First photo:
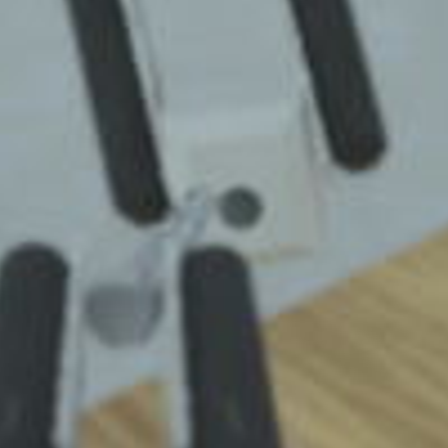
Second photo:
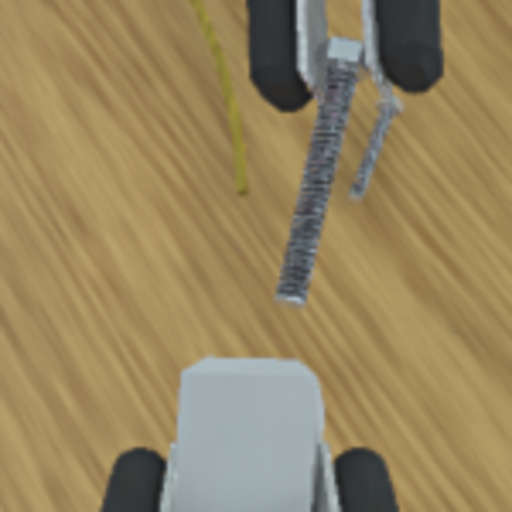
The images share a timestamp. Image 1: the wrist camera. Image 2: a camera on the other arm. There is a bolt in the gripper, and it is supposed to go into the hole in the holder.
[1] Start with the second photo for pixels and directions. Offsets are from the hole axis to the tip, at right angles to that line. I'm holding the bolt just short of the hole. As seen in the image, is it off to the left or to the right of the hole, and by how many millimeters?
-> To the right, 3 mm
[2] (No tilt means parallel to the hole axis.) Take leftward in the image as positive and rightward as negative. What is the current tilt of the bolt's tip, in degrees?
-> 10°
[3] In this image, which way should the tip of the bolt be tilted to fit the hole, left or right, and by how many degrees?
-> Right, 10 degrees
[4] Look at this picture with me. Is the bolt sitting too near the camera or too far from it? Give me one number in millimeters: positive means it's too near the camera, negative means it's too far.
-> +4 mm
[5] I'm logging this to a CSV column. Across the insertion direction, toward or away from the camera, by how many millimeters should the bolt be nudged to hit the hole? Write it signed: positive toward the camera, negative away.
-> -4
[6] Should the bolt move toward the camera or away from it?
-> away
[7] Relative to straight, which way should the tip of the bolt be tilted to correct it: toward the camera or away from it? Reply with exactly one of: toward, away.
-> toward
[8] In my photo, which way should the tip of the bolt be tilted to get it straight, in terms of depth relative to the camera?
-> Toward the camera
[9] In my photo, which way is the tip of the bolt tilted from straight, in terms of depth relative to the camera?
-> Away from the camera
